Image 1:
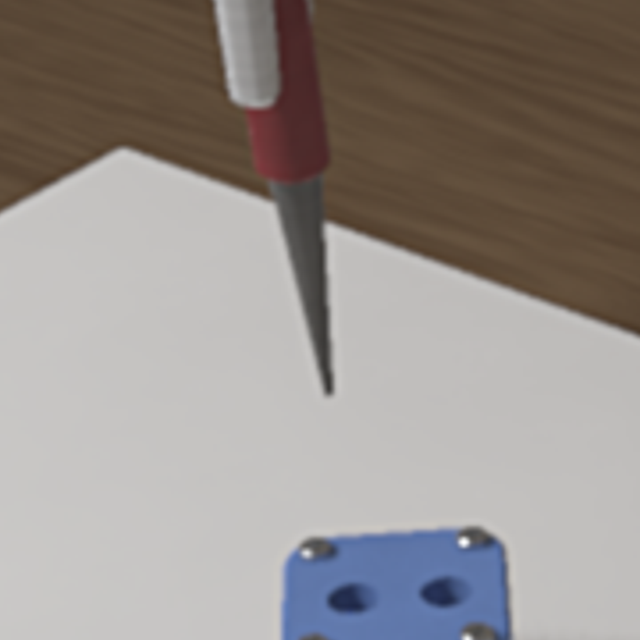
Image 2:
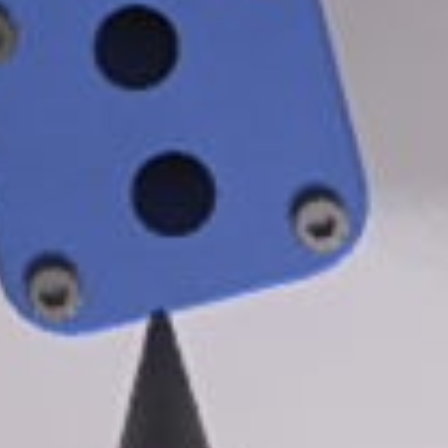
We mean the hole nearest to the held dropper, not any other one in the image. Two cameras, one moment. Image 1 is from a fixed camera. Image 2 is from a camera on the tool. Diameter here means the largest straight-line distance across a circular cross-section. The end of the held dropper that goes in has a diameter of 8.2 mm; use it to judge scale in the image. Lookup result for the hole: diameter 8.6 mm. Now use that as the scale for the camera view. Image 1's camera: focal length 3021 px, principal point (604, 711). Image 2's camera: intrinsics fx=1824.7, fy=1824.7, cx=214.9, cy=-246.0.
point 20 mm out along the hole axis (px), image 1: (341, 495)
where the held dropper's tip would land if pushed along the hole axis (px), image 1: (352, 596)
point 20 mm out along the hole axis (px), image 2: (170, 250)
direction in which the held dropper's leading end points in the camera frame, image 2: [-0.04, -0.03, 1.00]
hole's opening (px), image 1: (353, 598)
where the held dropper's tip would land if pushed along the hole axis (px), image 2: (167, 196)
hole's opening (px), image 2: (173, 194)
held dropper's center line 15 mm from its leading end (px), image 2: (161, 391)
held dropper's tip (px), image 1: (329, 394)
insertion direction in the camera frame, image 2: [-0.01, -0.01, 1.00]
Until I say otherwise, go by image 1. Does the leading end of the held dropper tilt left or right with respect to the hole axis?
right
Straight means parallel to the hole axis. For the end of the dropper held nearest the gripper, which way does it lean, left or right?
left
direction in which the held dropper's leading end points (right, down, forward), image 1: [0.07, 0.77, 0.63]
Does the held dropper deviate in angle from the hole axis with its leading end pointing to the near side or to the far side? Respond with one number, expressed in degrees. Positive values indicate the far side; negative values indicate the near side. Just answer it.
1
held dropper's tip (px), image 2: (159, 318)
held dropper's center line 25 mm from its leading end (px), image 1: (307, 253)
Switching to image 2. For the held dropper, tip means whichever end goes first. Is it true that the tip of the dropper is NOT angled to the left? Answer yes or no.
no
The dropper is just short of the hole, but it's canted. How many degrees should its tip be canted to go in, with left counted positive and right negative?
-2°
